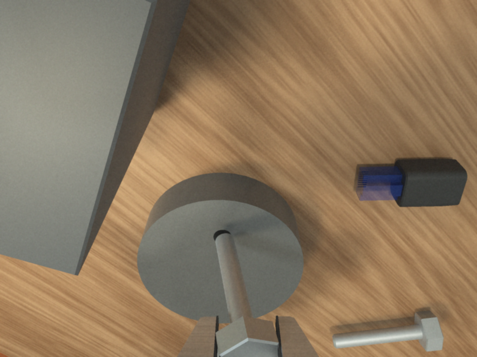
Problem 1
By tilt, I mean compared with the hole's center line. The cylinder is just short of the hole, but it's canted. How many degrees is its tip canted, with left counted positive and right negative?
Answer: +9.8°

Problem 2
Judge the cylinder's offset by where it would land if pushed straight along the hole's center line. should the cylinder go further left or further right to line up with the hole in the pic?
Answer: further left

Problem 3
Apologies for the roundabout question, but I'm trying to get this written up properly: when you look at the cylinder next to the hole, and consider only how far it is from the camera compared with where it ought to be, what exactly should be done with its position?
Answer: Move it farther from the camera
